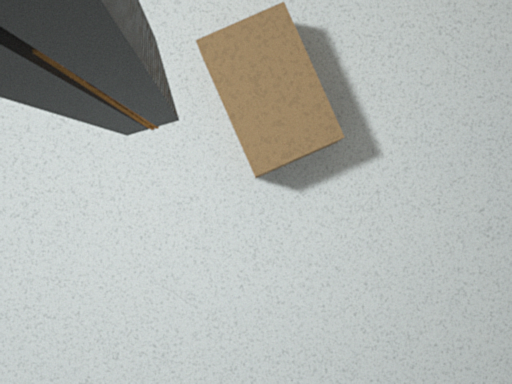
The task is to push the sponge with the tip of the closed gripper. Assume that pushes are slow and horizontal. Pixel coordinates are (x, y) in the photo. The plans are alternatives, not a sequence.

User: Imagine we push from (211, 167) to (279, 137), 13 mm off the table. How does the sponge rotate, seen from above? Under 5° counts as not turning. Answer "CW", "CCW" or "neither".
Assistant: CCW

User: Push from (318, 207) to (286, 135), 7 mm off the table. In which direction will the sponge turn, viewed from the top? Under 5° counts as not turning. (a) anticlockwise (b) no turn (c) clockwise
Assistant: b
